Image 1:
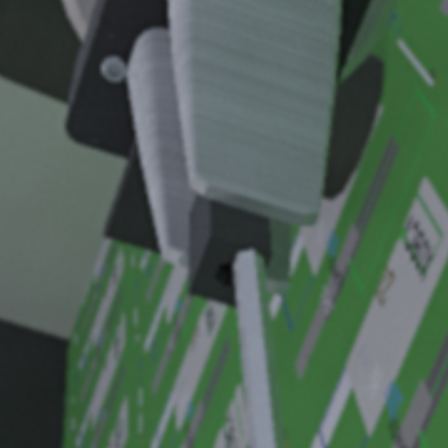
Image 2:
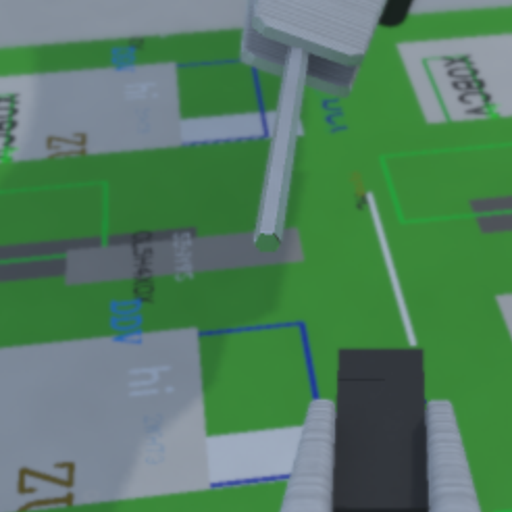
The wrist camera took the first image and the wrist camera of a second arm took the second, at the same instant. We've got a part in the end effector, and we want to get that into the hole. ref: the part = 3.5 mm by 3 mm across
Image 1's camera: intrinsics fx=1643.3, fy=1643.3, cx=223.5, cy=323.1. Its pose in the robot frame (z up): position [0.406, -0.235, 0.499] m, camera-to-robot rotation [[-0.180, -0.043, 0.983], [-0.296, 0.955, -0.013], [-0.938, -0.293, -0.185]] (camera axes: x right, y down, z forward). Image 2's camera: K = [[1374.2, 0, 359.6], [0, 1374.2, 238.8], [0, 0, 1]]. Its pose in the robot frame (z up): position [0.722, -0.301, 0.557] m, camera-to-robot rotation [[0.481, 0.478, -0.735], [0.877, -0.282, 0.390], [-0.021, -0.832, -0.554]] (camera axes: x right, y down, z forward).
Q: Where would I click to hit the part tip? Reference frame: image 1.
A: [248, 261]
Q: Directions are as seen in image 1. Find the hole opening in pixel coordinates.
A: [229, 274]
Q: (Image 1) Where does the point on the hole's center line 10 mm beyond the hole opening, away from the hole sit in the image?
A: [230, 312]
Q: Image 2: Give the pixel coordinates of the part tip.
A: [267, 242]
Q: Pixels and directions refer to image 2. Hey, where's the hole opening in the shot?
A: [380, 379]
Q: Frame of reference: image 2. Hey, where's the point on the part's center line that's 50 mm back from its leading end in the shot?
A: [295, 70]
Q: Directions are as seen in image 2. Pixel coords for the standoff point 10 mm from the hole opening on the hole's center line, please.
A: [380, 324]
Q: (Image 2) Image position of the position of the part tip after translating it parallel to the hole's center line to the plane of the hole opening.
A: [252, 358]
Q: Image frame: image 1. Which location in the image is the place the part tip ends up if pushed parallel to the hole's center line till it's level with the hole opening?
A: [245, 177]
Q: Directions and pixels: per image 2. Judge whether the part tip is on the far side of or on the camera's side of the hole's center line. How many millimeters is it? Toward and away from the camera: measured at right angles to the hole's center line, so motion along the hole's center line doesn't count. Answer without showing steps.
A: camera's side, 1.8 mm
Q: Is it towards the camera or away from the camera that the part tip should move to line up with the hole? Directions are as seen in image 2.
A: away
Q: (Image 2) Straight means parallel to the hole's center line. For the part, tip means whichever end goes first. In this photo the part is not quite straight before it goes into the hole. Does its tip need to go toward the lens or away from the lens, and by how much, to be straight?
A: Away from the lens, 2°
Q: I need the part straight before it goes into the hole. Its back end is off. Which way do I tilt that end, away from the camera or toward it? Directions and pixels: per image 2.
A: Toward the camera.
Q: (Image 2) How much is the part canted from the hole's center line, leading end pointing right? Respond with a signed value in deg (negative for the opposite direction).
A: -1
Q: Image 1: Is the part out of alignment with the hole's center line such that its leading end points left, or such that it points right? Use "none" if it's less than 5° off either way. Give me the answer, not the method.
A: none
